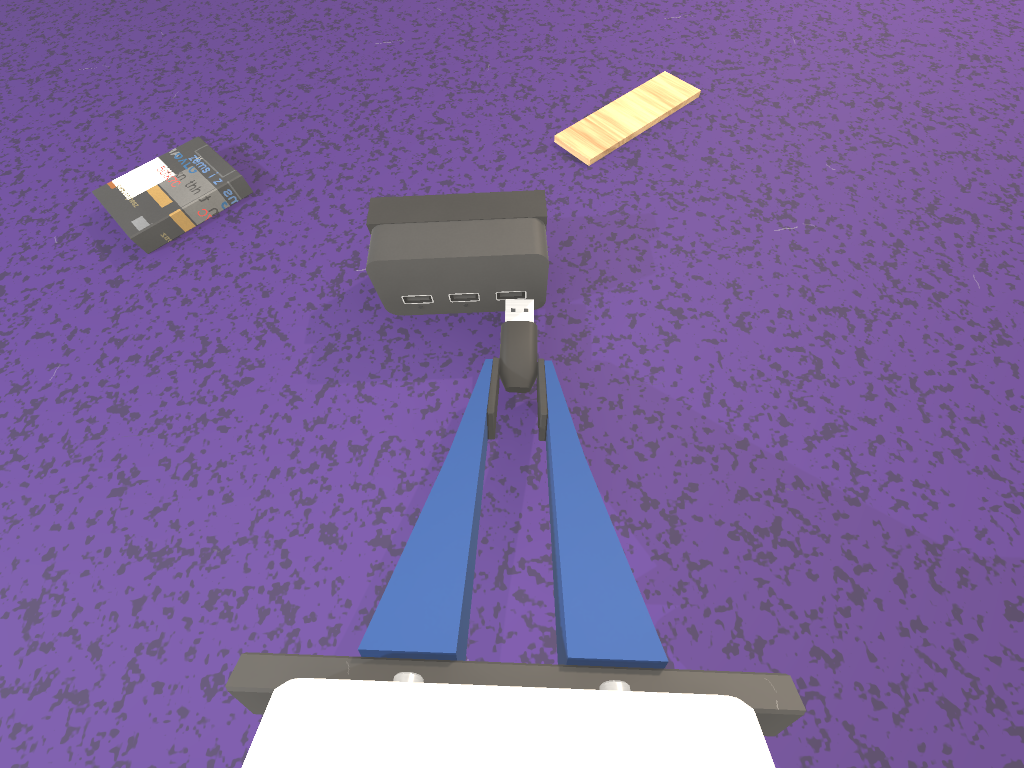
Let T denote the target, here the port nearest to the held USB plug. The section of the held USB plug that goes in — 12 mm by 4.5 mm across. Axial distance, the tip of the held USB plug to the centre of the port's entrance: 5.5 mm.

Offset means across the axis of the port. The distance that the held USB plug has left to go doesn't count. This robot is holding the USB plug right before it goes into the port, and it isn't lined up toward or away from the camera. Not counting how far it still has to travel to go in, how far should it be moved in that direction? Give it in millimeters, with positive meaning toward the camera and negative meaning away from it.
-2.3 mm
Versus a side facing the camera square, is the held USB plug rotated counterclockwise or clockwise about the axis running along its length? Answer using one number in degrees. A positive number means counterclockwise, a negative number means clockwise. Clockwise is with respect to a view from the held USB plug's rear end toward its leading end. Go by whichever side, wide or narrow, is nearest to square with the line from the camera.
0
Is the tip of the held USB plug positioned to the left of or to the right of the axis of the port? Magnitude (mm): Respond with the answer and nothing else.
3.6 mm right
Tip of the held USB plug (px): (519,302)
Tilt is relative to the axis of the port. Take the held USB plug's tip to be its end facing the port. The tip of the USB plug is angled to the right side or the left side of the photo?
It is angled to the right side.
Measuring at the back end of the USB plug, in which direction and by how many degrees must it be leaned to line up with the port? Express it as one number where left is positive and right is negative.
-3°
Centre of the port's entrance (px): (511,295)
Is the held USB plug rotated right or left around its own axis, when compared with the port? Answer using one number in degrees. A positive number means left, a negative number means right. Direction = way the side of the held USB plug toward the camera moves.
-1
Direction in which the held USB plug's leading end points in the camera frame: [0.03, -0.91, 0.40]
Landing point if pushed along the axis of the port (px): (519,291)
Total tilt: 4 degrees
